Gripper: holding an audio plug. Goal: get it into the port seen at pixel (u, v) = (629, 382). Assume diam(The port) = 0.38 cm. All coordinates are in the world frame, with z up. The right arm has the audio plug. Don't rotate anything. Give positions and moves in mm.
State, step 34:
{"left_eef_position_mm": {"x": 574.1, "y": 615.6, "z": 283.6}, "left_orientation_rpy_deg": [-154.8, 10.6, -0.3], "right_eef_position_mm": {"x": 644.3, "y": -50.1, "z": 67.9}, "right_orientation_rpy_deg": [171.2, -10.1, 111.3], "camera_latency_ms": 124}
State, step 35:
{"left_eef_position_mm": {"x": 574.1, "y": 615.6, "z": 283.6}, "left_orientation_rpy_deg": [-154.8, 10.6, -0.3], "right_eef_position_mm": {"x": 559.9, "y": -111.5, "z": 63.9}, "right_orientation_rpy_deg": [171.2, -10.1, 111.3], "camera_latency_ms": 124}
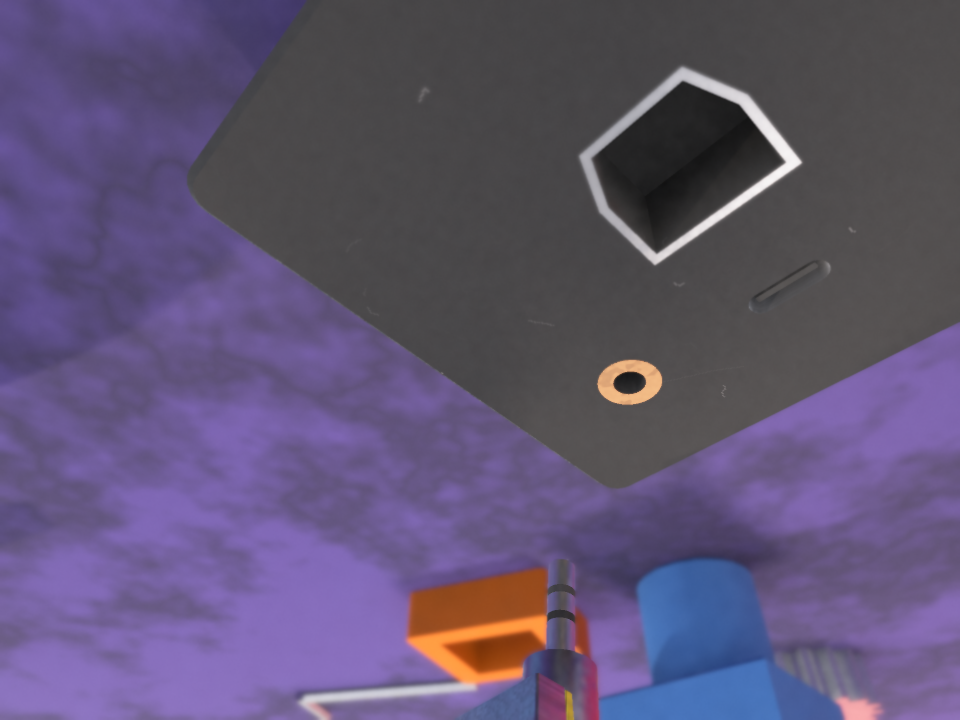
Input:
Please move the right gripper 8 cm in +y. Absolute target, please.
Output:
{"x": 559.9, "y": -31.5, "z": 63.9}
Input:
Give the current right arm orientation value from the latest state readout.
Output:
[171.2, -10.1, 111.3]
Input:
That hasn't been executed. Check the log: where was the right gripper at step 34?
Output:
{"x": 644.3, "y": -50.1, "z": 67.9}
